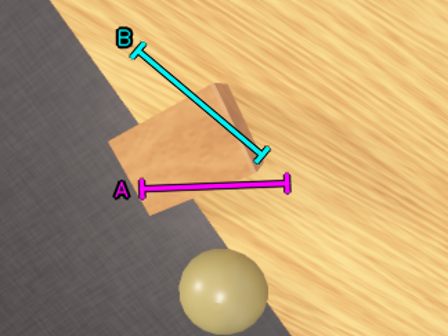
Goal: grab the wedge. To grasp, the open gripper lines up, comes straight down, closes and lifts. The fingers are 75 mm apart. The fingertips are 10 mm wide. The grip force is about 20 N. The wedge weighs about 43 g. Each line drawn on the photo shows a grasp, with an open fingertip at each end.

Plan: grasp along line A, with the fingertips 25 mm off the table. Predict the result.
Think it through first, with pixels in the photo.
Open fingertips: [142, 188] and [287, 183]
Way in: clear.
The fingers overlap it by 11 mm from their tips.
They meet a corner or a slope.
That's too steep for friction to hold.
Answer: It slips out of the fingers as they lift.
